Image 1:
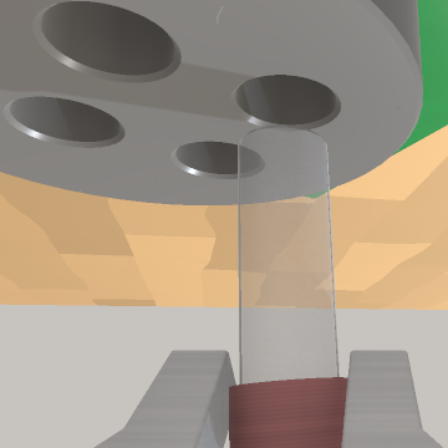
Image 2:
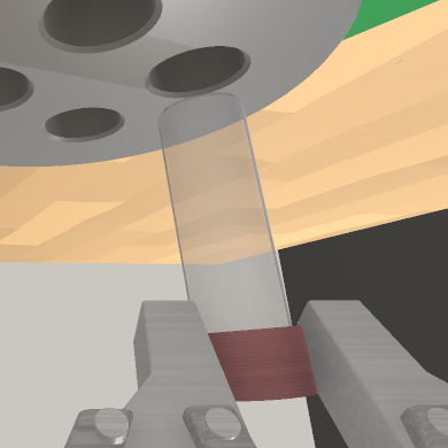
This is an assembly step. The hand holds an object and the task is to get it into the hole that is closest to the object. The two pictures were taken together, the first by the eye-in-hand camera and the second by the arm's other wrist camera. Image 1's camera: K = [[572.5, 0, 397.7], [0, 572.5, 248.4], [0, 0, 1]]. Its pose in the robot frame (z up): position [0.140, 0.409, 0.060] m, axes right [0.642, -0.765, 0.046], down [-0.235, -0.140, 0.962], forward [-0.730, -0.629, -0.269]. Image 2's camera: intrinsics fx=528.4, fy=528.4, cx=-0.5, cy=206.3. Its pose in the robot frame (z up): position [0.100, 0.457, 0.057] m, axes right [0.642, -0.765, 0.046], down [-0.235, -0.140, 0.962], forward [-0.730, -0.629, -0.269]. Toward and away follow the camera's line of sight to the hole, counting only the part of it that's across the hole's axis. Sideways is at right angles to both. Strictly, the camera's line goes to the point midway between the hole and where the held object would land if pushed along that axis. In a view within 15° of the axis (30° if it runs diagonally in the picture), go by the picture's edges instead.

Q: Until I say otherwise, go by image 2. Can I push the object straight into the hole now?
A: Yes. It's lined up and straight, so slide it straight in.
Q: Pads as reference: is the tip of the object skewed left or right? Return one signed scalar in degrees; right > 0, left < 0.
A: -5
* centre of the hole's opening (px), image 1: (286, 105)
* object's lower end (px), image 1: (283, 143)
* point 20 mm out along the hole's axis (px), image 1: (285, 201)
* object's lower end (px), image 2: (198, 109)
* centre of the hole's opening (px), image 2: (196, 74)
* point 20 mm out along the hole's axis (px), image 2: (210, 163)
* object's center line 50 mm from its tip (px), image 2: (246, 359)
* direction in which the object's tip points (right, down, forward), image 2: [-0.08, -0.96, 0.26]
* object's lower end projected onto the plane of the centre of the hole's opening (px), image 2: (192, 75)
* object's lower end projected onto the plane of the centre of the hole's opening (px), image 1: (283, 106)
